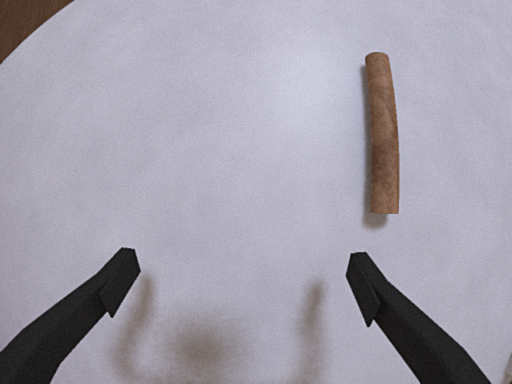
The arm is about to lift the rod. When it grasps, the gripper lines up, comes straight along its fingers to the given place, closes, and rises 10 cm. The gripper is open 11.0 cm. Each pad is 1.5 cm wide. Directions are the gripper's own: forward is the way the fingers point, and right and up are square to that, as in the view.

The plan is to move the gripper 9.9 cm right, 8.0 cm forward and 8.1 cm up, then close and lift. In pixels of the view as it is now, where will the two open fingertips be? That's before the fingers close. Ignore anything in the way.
(308, 98) and (431, 113)

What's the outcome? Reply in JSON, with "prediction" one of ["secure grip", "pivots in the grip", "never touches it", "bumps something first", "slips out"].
{"prediction": "secure grip"}

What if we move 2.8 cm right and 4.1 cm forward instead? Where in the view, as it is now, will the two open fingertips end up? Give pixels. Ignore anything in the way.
(203, 226) and (367, 226)

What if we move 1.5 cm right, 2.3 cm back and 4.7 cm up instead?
(121, 193) and (419, 195)
